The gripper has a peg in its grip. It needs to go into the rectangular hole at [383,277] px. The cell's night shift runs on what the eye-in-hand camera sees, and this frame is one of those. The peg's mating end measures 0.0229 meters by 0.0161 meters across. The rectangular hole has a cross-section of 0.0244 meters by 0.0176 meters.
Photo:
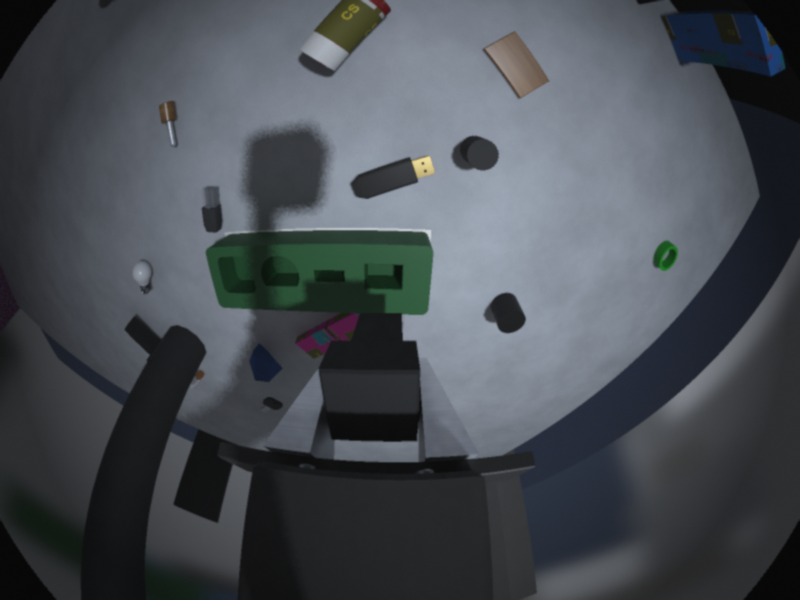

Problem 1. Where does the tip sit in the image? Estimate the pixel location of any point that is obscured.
[381, 325]
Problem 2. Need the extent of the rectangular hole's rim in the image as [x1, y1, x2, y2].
[364, 264, 402, 289]
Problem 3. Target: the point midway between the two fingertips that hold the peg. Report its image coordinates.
[376, 363]
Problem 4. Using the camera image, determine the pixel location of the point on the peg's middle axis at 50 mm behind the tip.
[375, 374]
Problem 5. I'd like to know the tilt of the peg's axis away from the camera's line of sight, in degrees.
23.6°
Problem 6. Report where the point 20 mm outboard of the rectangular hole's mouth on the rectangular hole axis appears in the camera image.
[381, 291]
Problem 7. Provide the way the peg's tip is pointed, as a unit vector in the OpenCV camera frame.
[-0.01, -0.31, 0.95]
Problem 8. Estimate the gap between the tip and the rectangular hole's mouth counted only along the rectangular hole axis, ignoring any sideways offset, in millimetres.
35 mm
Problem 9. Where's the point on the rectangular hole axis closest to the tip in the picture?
[380, 305]
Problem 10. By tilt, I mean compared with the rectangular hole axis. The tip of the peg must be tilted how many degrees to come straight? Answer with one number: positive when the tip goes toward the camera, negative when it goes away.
+11.7°
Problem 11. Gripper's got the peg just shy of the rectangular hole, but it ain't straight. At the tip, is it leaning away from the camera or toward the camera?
Away
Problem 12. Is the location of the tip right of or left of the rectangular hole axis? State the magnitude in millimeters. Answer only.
Right, 2 mm
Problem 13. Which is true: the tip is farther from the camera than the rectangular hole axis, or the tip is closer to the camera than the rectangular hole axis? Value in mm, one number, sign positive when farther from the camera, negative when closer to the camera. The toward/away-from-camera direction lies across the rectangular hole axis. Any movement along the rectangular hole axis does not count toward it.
+13
